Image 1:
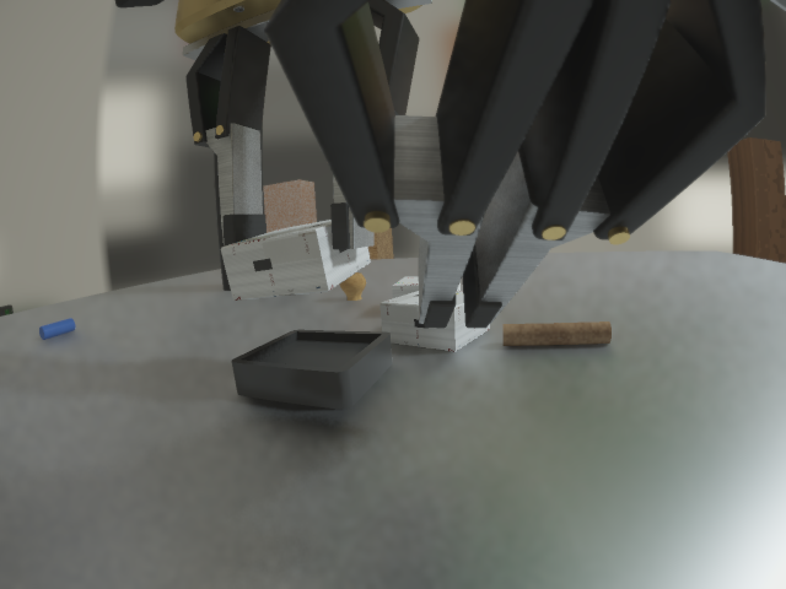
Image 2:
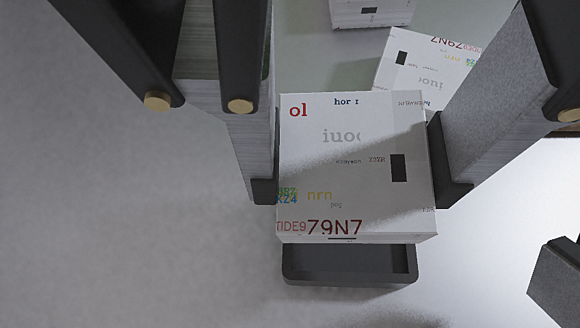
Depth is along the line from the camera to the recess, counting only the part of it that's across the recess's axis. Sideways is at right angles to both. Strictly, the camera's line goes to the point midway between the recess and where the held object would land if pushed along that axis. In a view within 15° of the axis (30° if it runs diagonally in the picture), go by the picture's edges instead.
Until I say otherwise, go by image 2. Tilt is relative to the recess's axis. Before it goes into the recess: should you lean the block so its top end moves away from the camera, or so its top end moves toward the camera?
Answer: away
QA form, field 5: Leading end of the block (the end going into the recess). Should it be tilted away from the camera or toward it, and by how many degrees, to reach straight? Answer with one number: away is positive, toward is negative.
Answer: -8°
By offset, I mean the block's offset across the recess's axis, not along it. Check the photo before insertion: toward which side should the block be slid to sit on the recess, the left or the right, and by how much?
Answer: The right, 5 mm
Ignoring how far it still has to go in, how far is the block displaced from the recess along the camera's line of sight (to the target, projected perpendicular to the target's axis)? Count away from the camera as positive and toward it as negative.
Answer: +3 mm
